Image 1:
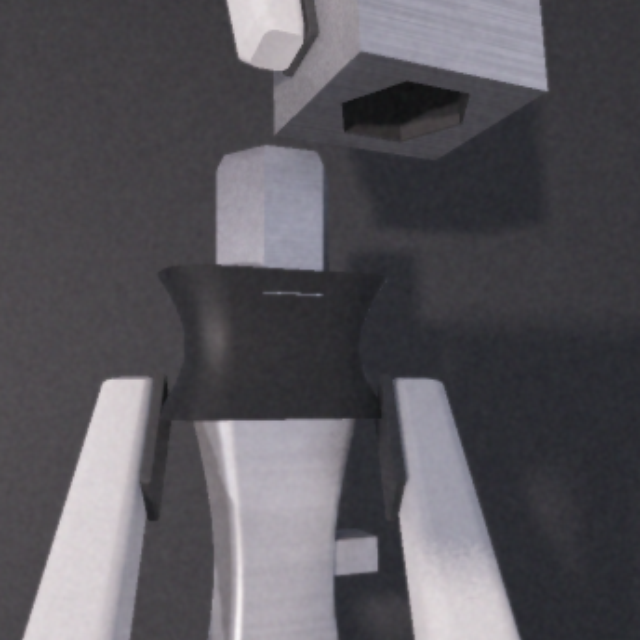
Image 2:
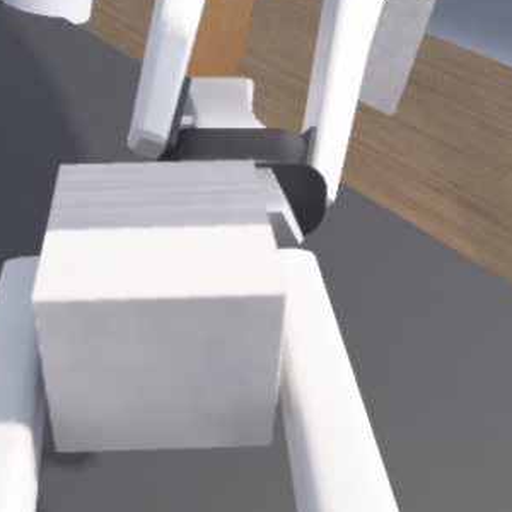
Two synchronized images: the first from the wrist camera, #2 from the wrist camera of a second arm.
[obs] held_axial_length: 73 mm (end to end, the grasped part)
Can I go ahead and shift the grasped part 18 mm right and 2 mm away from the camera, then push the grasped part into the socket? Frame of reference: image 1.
Not yet. Tilt the grasped part's back end 5° toward the camera, pivoting on its tip. Turn it 2° clockwise, as seen from its back end. Then make that move, and slide it straight in.
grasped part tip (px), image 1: (274, 161)
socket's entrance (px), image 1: (403, 114)
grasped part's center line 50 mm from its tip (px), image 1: (273, 543)
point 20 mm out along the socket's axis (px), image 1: (411, 257)
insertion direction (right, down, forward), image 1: [-0.02, -0.98, 0.17]
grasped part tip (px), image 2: (258, 243)
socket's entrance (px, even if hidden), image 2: (158, 234)
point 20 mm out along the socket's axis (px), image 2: (157, 170)
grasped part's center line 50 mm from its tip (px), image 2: (224, 135)
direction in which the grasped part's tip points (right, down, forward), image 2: [0.04, 0.46, -0.88]
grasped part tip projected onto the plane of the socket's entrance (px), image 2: (263, 267)
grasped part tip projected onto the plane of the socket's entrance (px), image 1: (273, 116)

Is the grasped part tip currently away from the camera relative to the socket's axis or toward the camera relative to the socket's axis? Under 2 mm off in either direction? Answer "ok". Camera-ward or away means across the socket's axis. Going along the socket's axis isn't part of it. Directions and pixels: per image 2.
away

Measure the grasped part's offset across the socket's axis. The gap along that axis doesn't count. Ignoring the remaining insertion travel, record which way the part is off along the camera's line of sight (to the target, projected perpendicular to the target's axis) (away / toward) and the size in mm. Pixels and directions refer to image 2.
Away, 9 mm
